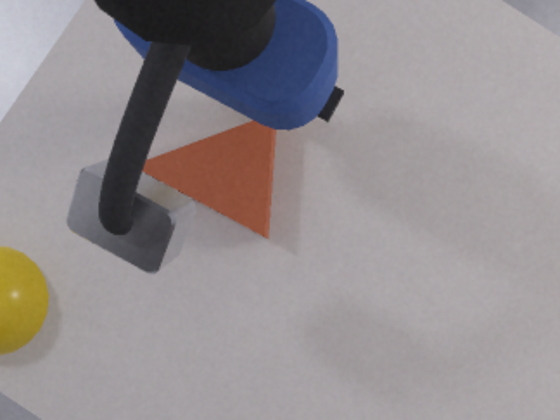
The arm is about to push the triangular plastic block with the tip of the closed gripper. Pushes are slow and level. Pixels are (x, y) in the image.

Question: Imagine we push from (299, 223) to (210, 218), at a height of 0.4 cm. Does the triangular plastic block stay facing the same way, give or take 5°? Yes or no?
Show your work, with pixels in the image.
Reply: In the image, it goes mostly left.
The center of mass is at (226, 174).
The push's line passes below the center of mass.
Pushing left, below the center of mass, turns it clockwise.
Answer: No
